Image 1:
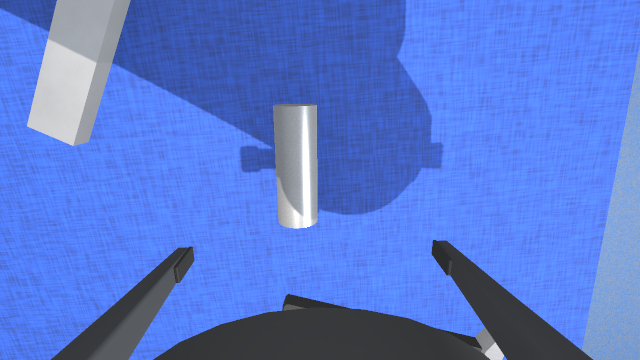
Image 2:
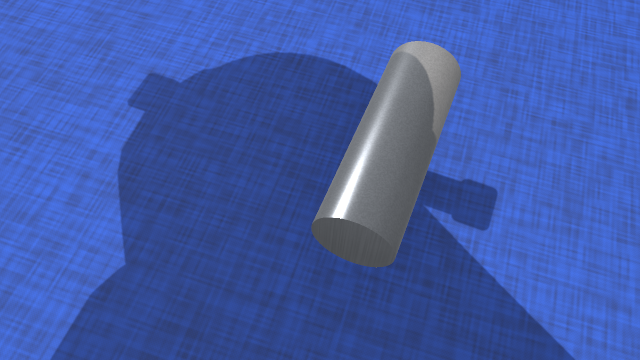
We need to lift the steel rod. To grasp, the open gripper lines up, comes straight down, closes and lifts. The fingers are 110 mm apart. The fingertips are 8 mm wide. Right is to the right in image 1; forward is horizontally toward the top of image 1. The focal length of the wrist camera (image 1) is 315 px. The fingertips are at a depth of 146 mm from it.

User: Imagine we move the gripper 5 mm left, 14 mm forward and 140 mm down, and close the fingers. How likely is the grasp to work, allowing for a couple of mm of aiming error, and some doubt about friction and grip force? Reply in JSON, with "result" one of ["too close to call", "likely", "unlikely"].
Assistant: {"result": "likely"}

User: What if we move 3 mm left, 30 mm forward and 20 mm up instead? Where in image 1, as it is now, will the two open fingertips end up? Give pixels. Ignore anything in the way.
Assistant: [157, 209] and [451, 202]

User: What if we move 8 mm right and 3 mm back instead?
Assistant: [212, 259] and [447, 253]

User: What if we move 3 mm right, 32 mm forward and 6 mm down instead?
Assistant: [198, 181] and [441, 176]

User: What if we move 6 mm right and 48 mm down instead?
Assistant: [232, 212] and [413, 208]

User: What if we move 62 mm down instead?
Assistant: [227, 204] and [396, 200]

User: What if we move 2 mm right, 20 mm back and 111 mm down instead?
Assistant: [247, 206] and [382, 203]

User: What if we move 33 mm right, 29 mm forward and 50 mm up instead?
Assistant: [237, 250] and [617, 240]

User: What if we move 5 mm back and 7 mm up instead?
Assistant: [189, 270] and [436, 263]
